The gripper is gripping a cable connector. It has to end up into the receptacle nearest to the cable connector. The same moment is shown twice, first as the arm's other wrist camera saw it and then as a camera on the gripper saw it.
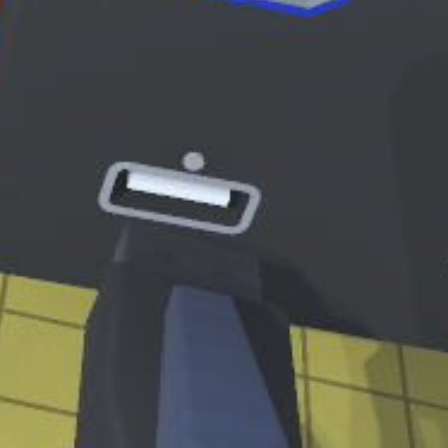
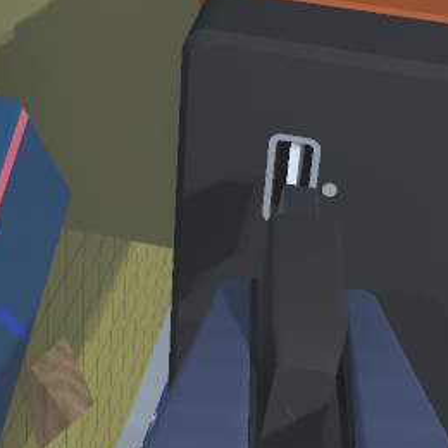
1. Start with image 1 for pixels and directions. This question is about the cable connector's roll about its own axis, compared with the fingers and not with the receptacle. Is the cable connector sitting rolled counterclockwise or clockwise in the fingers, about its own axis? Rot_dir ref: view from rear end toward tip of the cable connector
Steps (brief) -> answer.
Across its tip, its midline runs from [121, 235] to [250, 274]
Square in the fingers, that would run from [119, 239] to [252, 270]
So it's rolled about 5° clockwise
Answer: clockwise

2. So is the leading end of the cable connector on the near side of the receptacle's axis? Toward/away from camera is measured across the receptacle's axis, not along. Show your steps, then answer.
Image 1: tip at [185, 255], receptacle at [179, 198]
Image 2: tip at [292, 225], receptacle at [290, 182]
Let g be the gap along the axis, d the offset away from image 1's camera, and s the offset to the right in image 1
s ≈ 0.4 mm
In image 1 it looks 5.3 mm out along the axis: 0.7 g + 0.71 d = 5.3
In image 2 it looks 1.5 mm across the axis (right is positive): -0.92 d + 0.39 s = 1.5
Solving: g = 9.1 mm, d = -1.5 mm
Answer: yes

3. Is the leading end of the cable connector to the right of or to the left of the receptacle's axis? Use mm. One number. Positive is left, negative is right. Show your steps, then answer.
Tip at [185, 255], receptacle at [179, 198]
Gap along the axis ≈ 8.9 mm
Pushed straight in, it lands at [183, 187]
Its miss has a component of 4.2 px right
Scale that way ≈ 10.16 px/mm
Offset = 4.2 / 10.16 = 0.4 mm
Answer: -0.4

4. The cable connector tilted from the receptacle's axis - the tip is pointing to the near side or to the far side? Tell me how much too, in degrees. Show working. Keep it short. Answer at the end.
Tip at [185, 255]
10 mm back along its center line: [186, 325]
If it were straight, that would be at [189, 339]
The difference has a component of 13.1 px to the near side
At about 7.6 px/mm, that's 13.1 / 7.6 = 1.7 mm
Its rear end leans asin(1.7 / 10) = 10° that way, so its tip points to the far side
Answer: far side, 10 degrees

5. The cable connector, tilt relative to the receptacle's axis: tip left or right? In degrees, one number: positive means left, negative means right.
-1

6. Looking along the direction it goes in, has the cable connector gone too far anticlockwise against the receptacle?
No

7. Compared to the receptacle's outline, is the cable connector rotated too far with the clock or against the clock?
with

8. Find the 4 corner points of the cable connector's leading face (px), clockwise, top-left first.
[128, 217], [258, 257], [242, 292], [113, 253]

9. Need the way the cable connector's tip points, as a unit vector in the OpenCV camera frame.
[0.07, -0.43, 0.90]

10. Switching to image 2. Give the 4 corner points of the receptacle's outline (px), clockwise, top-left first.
[276, 138], [314, 145], [304, 223], [268, 216]

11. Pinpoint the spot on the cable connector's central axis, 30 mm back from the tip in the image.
[296, 400]

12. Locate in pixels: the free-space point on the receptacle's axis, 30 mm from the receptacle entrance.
[250, 342]

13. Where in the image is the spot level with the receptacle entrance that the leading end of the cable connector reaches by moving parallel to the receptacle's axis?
[301, 183]

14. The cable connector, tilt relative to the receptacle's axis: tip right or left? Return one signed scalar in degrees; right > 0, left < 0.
-9

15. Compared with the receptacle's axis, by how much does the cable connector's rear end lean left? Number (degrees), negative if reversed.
-9
